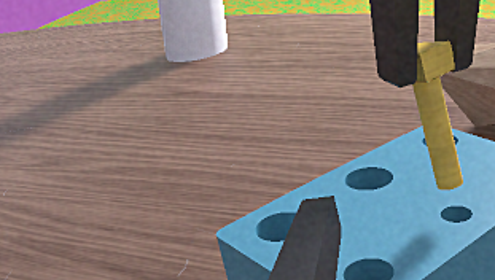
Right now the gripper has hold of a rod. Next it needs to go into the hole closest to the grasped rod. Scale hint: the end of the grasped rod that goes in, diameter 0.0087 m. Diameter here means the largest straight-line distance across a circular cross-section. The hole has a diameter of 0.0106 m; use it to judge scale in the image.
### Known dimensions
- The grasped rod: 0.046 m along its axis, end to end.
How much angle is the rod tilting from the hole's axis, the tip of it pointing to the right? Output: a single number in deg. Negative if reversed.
+12

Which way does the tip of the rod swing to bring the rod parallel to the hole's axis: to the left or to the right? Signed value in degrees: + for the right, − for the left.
-12

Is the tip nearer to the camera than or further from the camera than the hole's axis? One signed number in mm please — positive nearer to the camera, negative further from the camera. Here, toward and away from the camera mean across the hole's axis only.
-2.1

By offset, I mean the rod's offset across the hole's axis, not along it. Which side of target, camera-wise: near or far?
Far.

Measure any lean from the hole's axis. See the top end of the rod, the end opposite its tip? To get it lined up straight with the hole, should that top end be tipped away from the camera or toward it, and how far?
Toward the camera, 5 degrees.

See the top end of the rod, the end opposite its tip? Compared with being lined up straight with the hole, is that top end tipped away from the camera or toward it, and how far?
Away from the camera, 5 degrees.

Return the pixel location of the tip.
(450, 184)

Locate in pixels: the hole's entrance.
(456, 213)

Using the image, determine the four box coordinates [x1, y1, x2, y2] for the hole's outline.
[440, 205, 472, 222]

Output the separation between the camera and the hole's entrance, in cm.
20.6 cm

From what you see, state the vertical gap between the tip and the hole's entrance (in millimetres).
10.0

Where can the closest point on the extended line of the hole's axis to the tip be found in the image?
(456, 187)

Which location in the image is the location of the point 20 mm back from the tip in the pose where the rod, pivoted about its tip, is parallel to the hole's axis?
(449, 127)

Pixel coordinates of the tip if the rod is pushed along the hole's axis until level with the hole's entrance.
(450, 210)
